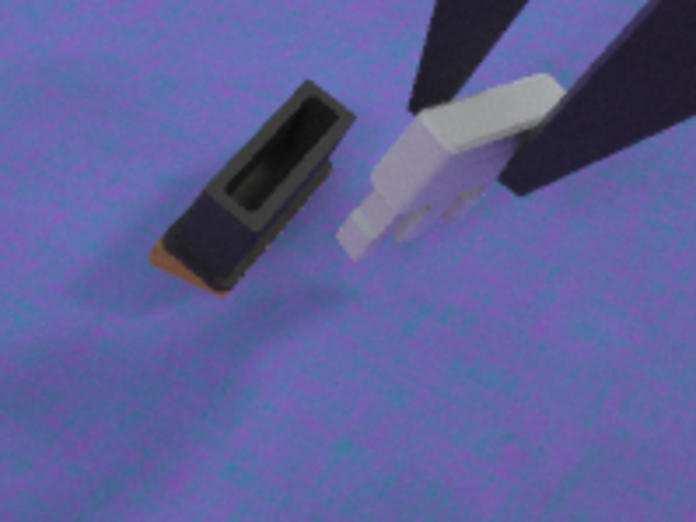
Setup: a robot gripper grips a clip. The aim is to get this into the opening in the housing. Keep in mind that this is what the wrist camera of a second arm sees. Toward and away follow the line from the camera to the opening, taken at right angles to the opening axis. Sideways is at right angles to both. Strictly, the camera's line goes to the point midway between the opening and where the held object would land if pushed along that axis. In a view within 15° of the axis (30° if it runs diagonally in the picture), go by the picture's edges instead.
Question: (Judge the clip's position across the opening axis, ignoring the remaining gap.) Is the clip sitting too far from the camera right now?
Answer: No
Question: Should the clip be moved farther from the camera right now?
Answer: Yes
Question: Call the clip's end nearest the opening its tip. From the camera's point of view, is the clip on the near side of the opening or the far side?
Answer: The near side.
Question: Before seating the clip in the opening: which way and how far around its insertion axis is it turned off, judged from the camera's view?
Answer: clockwise 20.8°
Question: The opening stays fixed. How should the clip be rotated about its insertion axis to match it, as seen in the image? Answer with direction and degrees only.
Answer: counterclockwise 20.8 degrees
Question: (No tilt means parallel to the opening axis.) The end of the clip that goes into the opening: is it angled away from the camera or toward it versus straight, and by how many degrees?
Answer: Toward the camera, 8.1°
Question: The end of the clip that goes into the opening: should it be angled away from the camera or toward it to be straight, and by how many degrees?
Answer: Away from the camera, 8.1°
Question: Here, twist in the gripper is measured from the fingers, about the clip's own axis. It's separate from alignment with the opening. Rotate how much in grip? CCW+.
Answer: +20.6°
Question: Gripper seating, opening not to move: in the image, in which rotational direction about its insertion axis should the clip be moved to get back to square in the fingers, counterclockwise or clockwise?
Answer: Counterclockwise
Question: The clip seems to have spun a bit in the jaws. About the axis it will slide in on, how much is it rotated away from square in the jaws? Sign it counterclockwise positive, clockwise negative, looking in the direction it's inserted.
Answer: -20.6°
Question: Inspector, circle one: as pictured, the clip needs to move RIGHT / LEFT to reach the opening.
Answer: Left
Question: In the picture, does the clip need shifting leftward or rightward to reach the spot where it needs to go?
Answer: It needs shifting leftward.
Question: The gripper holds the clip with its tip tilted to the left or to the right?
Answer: The tip is tilted to the left.
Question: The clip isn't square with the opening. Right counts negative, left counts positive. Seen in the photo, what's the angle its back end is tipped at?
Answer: -2.1°
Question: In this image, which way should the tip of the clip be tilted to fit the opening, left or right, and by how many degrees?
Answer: Right, 2.1 degrees
